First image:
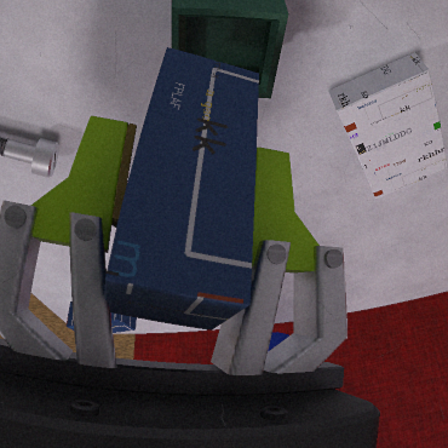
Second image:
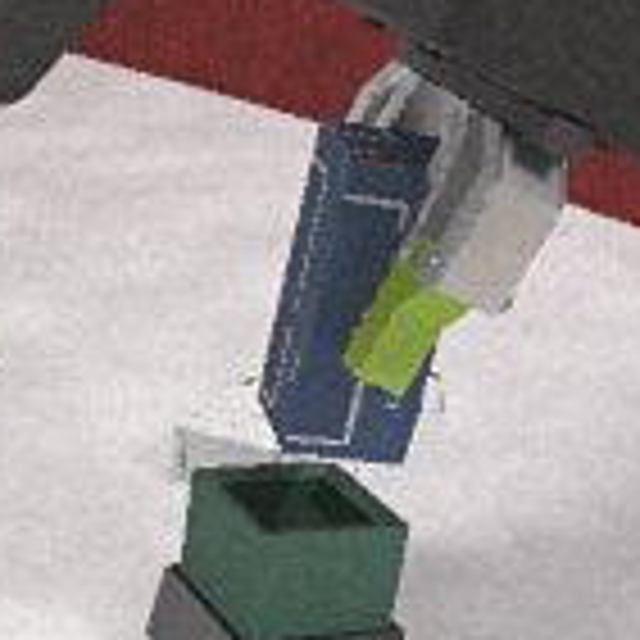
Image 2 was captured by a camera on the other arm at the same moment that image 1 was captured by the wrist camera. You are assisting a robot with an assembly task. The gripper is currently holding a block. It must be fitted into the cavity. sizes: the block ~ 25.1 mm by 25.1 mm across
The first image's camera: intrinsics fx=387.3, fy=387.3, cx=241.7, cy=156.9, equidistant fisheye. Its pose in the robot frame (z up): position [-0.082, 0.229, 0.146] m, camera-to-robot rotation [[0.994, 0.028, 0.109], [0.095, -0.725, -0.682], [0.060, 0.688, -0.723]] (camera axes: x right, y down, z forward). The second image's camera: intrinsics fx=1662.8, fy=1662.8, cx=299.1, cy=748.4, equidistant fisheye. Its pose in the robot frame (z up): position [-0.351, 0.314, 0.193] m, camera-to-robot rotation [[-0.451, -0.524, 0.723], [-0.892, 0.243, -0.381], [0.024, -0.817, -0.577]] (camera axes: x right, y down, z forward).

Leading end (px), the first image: (201, 92)
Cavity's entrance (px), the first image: (225, 56)
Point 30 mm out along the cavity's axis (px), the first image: (227, 125)
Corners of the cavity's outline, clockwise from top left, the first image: (185, 20), (272, 24), (260, 88), (184, 85)
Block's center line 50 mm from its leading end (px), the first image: (174, 260)
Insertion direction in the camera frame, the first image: [-0.05, -0.78, 0.62]
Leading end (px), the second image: (328, 431)
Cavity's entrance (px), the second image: (299, 495)
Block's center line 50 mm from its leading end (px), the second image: (387, 199)
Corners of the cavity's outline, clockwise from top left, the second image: (218, 474), (325, 468), (382, 517), (271, 525)
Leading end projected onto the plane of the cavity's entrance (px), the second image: (315, 509)
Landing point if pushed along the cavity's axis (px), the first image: (203, 55)

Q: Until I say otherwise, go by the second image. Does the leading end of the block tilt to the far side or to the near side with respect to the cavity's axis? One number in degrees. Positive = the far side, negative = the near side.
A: 4

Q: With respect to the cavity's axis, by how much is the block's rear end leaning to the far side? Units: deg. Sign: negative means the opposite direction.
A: -4

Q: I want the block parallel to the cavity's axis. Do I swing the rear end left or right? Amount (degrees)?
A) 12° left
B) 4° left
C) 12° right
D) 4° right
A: B

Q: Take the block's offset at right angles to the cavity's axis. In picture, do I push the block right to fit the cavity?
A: No

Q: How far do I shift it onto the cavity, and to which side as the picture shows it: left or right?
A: 3.7 mm to the left

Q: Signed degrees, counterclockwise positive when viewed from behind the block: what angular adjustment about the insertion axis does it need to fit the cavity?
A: +13

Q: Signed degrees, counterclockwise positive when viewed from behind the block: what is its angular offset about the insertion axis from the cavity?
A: -13

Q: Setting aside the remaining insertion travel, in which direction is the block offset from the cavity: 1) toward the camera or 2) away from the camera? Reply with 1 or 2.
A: 1

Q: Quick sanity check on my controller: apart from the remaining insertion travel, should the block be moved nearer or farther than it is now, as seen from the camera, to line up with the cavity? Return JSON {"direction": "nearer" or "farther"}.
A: {"direction": "farther"}
